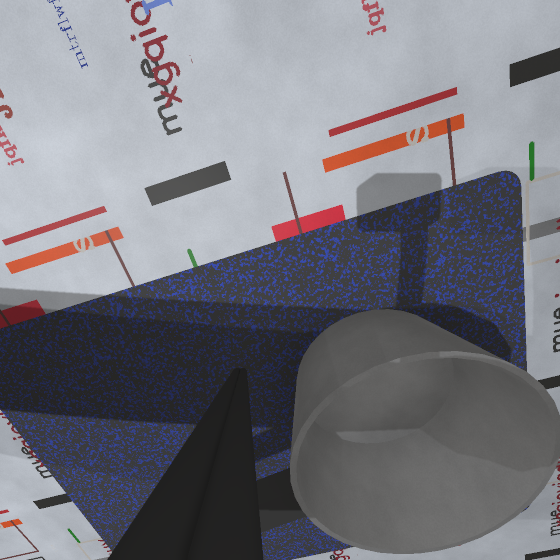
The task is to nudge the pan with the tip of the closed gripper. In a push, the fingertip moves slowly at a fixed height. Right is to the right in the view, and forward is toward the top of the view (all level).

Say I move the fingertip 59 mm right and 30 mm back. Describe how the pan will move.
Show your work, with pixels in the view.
The push goes from (240, 371) to (340, 412).
In the view, it goes mostly right.
The center of mass is at (378, 412). Projected to the push's height, it's at (388, 434).
The push's line passes through the center of mass.
Pushing right, through the center of mass, slides it with almost no turn.
Answer: It slides along with almost no turn.
